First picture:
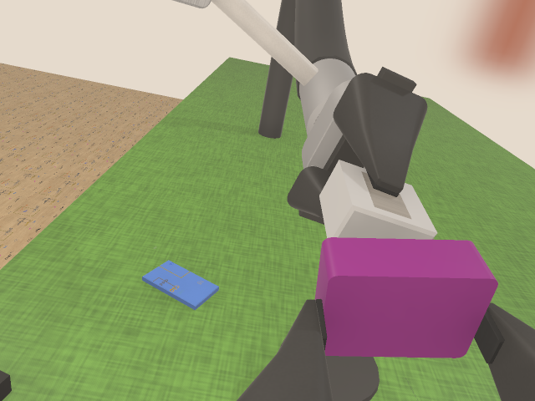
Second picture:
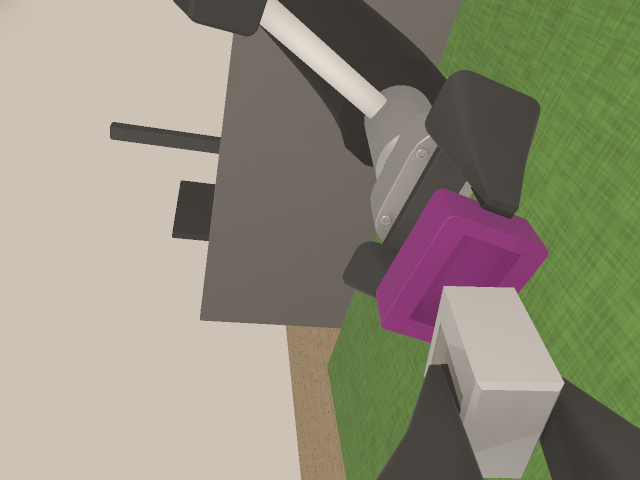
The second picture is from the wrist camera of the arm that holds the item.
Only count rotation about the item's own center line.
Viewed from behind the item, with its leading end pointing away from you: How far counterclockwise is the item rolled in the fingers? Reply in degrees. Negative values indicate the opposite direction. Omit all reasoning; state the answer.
-2
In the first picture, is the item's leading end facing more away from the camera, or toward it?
toward
